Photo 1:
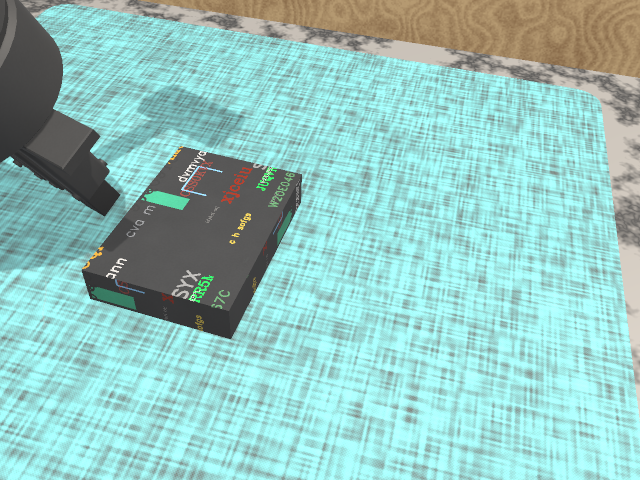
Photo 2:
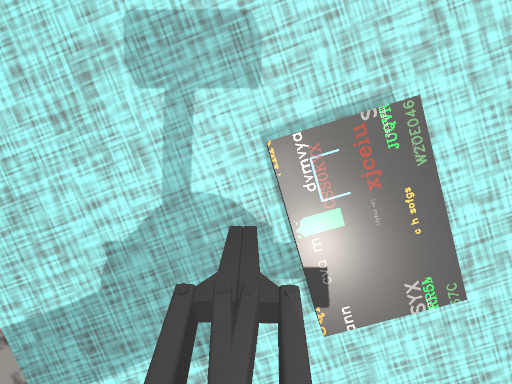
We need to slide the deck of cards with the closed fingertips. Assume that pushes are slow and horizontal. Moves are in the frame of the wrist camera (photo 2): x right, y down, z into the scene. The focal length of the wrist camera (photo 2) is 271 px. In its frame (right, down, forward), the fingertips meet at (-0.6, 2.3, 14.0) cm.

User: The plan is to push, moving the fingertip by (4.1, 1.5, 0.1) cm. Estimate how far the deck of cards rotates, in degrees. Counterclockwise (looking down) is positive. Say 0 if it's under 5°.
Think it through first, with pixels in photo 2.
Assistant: The push goes from (243, 236) to (322, 265).
In photo 2, it goes mostly right.
The center of mass is at (361, 218).
The push's line passes below the center of mass.
Pushing right, below the center of mass, turns it counterclockwise.
Answer: 19

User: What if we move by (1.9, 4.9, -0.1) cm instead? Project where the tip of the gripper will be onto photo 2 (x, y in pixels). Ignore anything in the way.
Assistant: (280, 332)

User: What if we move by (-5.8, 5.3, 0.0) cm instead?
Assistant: (131, 339)
